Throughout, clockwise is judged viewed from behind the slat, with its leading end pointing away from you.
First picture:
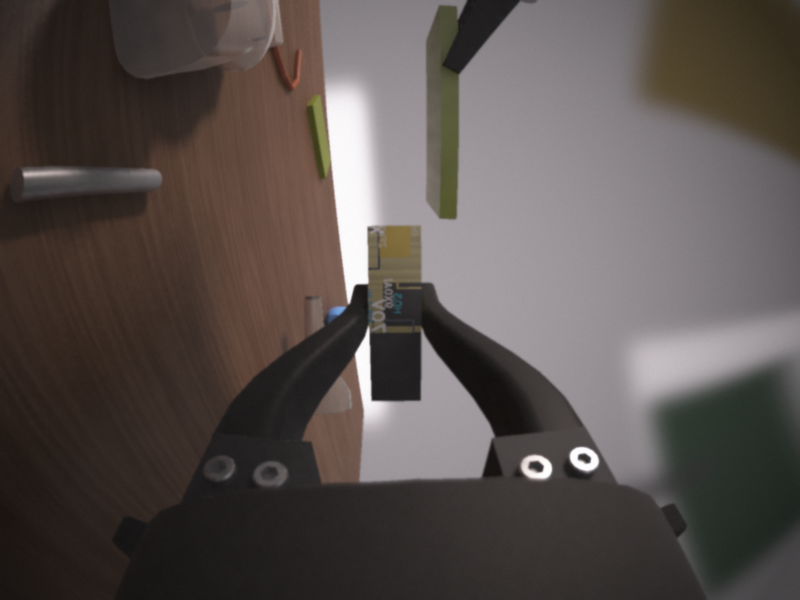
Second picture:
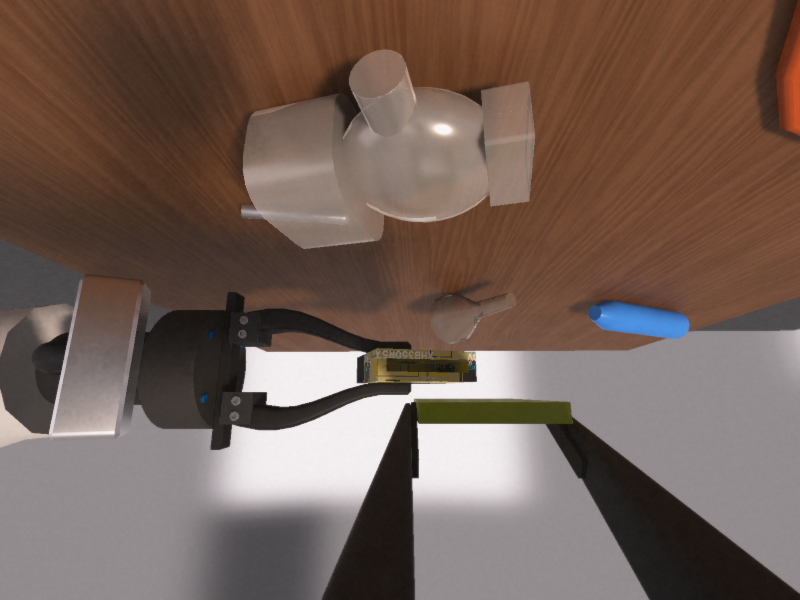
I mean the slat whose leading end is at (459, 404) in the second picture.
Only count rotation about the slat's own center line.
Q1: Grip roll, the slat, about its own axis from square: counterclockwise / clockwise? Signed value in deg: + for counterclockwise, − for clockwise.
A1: 0
